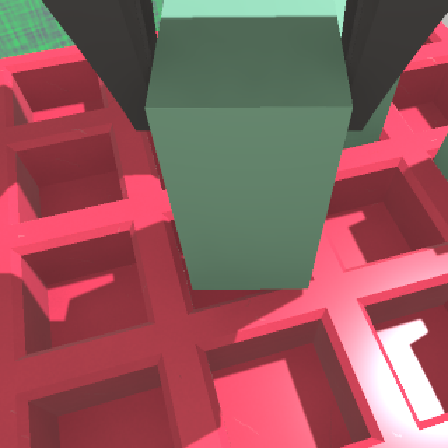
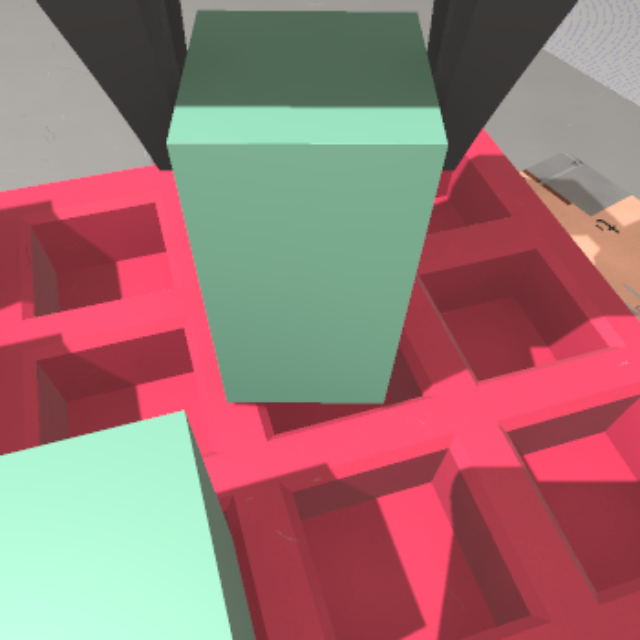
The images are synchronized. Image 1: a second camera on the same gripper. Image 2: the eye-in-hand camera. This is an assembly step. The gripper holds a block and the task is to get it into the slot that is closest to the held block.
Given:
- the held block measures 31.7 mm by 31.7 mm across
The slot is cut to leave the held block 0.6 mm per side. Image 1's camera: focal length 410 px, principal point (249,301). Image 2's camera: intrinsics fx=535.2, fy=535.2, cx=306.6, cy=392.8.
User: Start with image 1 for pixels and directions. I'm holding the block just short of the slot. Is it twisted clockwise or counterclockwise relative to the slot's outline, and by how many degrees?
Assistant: Clockwise, 17 degrees.

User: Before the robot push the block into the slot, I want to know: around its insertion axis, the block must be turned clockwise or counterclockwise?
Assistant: Counterclockwise

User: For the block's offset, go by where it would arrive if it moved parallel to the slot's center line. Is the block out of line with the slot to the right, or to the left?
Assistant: right
